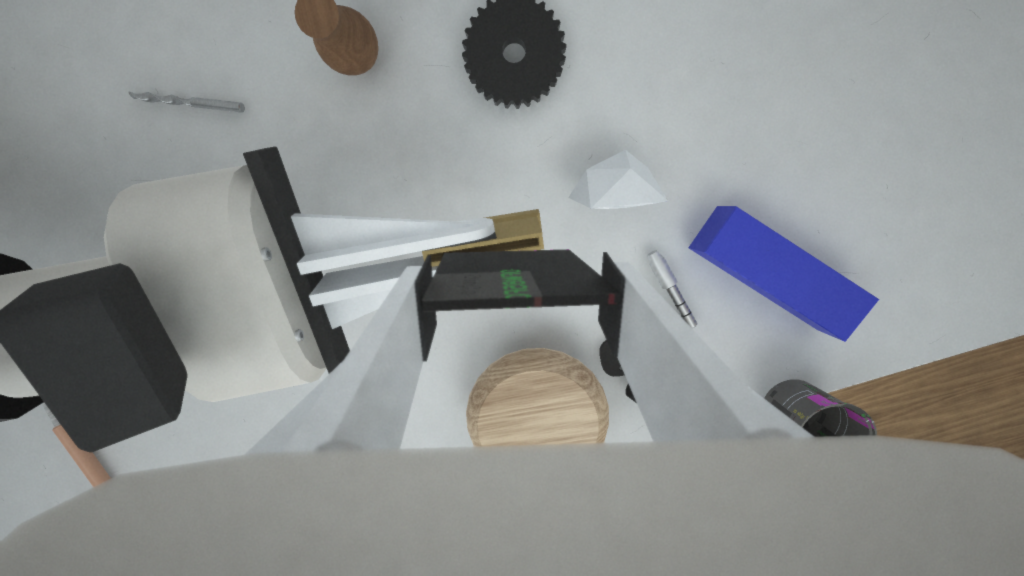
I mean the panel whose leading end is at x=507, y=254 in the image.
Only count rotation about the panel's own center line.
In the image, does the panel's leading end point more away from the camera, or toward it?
Away
